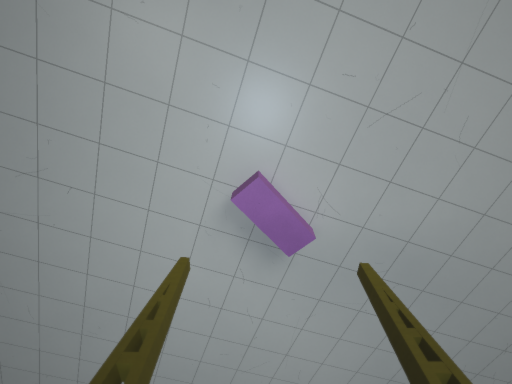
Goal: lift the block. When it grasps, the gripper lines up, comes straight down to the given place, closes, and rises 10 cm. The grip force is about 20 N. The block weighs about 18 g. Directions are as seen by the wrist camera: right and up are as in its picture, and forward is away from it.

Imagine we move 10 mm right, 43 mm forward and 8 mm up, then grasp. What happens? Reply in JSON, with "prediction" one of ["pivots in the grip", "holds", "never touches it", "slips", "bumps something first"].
{"prediction": "never touches it"}
